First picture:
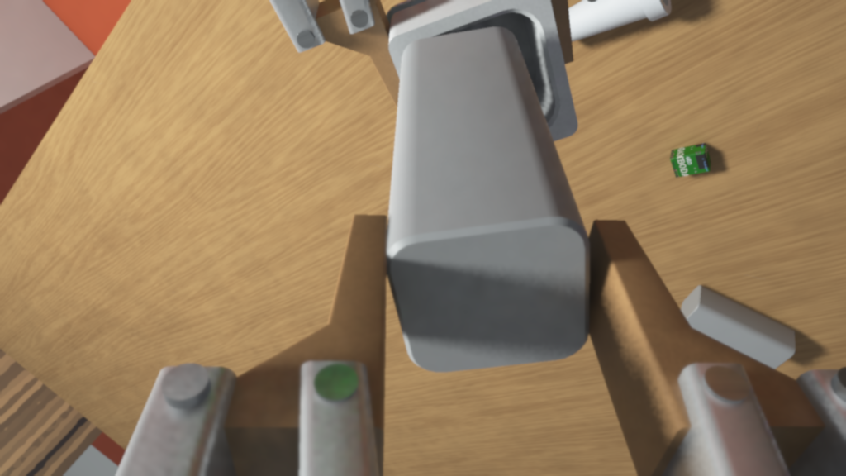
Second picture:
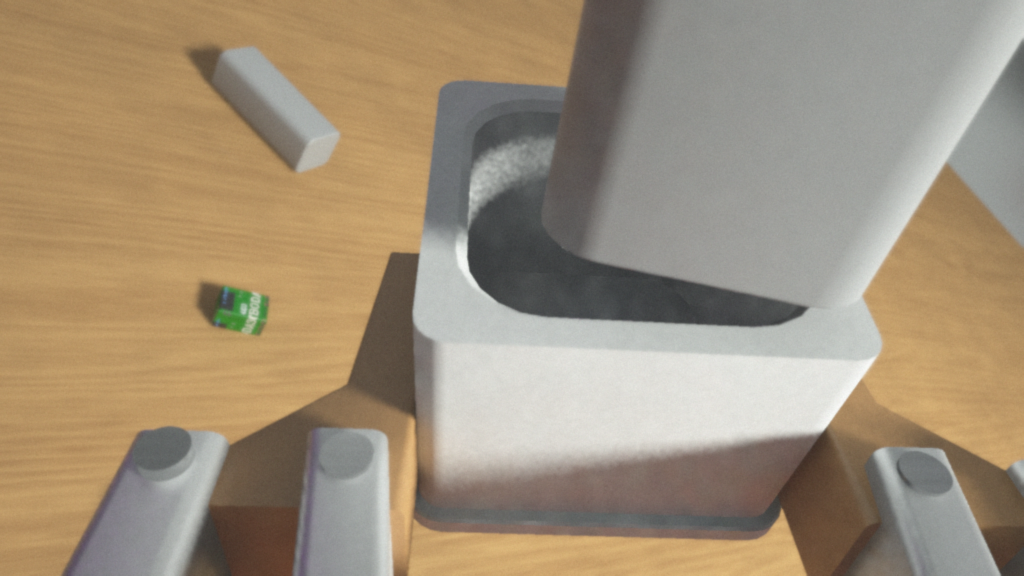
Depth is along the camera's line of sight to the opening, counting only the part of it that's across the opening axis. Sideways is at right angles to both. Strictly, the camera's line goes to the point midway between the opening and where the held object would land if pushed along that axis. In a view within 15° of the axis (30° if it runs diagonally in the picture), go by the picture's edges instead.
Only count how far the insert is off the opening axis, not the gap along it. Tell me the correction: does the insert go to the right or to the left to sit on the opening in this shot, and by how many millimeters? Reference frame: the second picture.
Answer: To the left, 6.3 millimeters
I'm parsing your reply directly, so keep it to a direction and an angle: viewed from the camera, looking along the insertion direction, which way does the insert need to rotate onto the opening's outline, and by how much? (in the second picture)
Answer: counterclockwise 10°
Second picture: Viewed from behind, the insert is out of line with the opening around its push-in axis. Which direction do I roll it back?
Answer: Counterclockwise
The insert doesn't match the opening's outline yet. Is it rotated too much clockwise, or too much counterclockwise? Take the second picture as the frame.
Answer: It's rotated too much clockwise.
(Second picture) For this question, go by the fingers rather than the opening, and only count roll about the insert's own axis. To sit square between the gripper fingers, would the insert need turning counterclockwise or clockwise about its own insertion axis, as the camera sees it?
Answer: Clockwise
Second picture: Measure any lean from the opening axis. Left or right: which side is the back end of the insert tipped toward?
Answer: Right
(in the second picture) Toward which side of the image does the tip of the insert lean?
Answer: Left
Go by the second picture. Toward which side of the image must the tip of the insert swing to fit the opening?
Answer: Right
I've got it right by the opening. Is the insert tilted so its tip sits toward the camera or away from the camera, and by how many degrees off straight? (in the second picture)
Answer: Tip toward the camera, 5°
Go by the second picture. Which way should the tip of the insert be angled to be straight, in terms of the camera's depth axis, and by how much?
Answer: Away from the camera, 5°
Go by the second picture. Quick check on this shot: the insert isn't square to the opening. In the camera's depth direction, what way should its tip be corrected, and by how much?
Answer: Away from the camera, 5°
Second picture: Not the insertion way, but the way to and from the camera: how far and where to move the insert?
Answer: 1.4 mm farther from the camera
